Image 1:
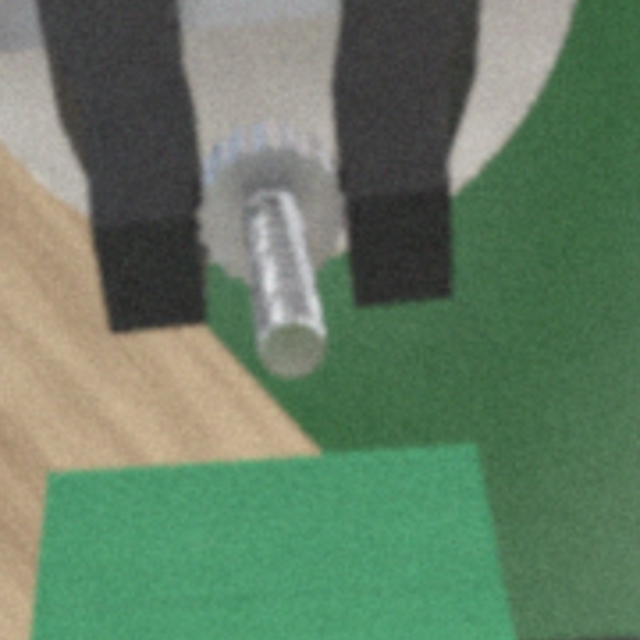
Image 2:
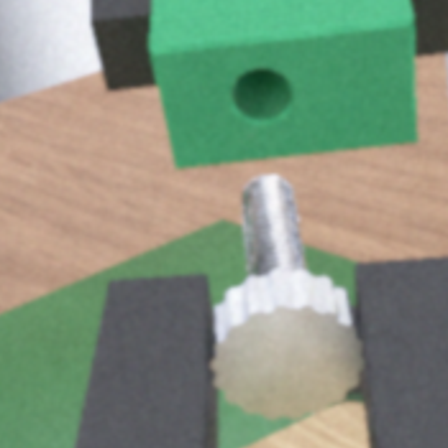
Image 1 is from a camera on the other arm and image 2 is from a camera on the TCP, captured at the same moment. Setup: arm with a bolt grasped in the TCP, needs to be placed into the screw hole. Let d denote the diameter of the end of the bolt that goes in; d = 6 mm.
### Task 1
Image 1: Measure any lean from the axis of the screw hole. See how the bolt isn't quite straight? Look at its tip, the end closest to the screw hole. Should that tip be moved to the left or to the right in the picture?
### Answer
Left
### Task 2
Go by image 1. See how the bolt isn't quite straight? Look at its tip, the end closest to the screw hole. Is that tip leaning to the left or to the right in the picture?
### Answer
Right
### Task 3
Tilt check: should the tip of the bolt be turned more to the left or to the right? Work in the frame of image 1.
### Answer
left
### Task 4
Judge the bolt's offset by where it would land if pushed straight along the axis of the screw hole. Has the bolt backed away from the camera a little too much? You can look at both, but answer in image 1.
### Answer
No
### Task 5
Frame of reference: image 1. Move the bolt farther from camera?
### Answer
Yes
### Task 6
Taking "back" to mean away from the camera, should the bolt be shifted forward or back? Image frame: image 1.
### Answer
back
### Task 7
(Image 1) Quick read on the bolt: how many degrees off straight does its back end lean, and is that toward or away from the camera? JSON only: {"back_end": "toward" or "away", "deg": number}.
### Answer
{"back_end": "toward", "deg": 2}
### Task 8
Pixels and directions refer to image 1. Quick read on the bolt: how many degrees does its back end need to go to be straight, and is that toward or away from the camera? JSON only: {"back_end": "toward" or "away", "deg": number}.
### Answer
{"back_end": "away", "deg": 2}
